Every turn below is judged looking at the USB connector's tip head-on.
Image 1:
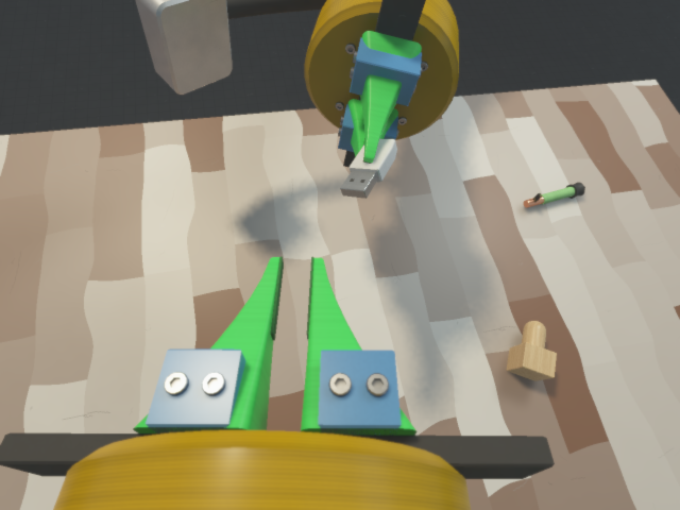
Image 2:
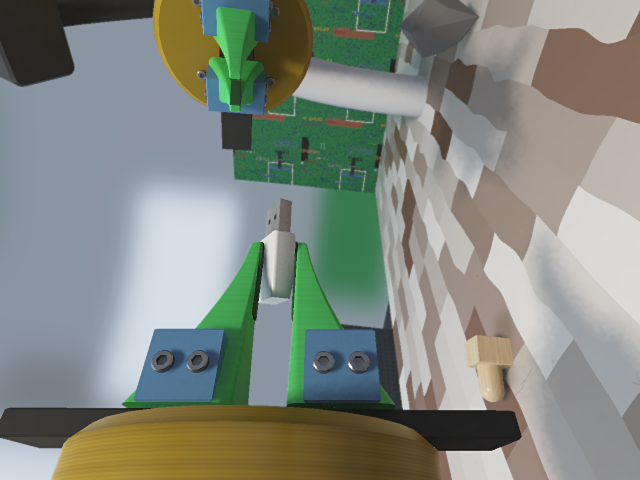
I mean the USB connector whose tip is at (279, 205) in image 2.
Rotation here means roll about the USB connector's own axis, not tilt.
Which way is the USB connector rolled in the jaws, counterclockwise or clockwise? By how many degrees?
29° counterclockwise
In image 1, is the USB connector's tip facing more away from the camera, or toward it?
toward
